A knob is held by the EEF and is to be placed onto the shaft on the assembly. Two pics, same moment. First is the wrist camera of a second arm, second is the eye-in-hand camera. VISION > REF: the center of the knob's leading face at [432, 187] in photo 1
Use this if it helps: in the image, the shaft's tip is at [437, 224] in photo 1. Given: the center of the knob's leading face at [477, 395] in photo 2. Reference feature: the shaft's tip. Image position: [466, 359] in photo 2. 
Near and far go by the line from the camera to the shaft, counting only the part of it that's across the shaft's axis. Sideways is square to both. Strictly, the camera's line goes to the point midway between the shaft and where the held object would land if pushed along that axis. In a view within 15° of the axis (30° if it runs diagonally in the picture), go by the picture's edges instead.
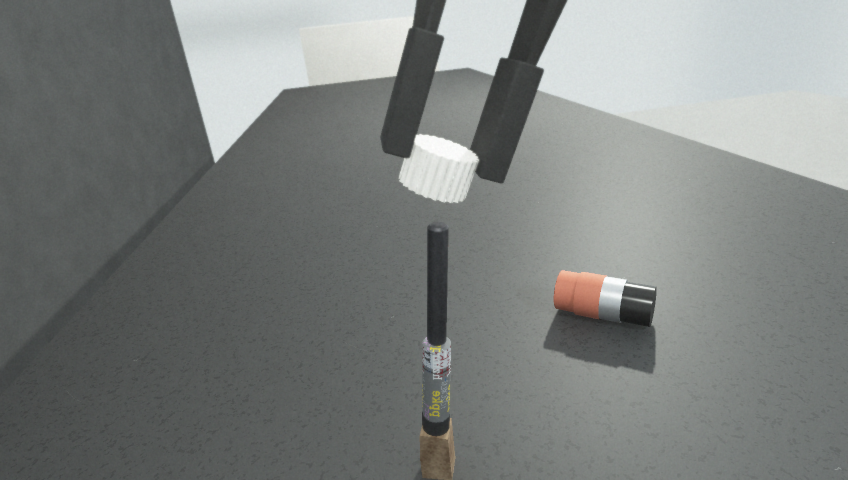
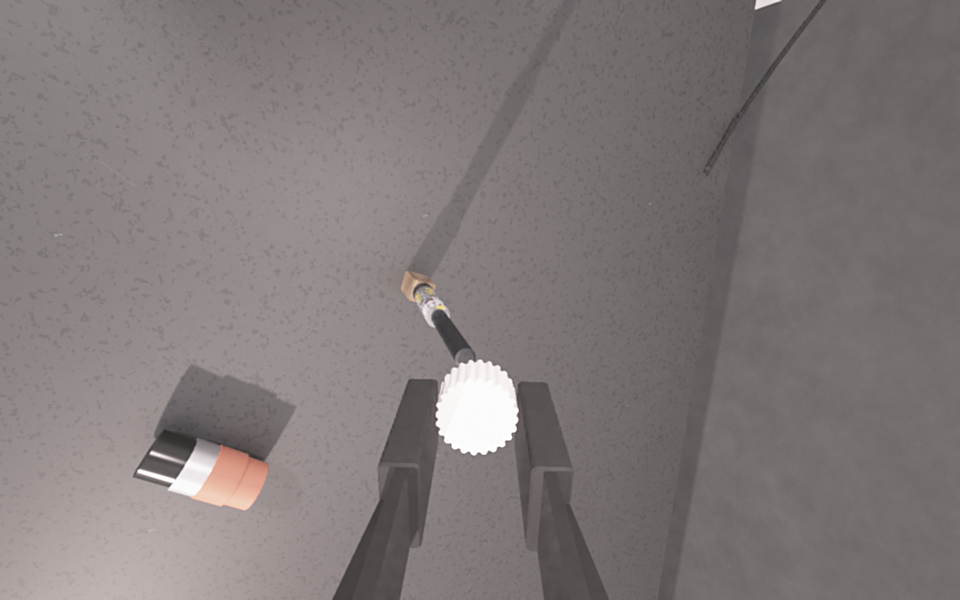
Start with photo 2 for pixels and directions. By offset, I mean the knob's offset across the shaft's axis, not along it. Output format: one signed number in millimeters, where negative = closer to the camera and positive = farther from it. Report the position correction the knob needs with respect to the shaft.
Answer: -7
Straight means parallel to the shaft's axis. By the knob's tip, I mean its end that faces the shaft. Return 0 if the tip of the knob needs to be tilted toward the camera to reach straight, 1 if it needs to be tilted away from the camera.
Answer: 0
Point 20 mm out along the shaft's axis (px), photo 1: [438, 163]
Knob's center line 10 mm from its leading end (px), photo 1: [441, 158]
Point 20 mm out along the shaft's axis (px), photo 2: [484, 387]
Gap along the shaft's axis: 10 mm
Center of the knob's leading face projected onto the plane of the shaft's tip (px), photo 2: [468, 380]
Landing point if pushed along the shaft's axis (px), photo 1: [432, 216]
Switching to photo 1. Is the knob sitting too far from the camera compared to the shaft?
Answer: Yes
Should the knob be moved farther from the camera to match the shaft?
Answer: No
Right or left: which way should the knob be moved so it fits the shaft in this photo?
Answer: right
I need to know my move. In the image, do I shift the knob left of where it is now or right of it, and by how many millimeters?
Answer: Right of it, 2 mm
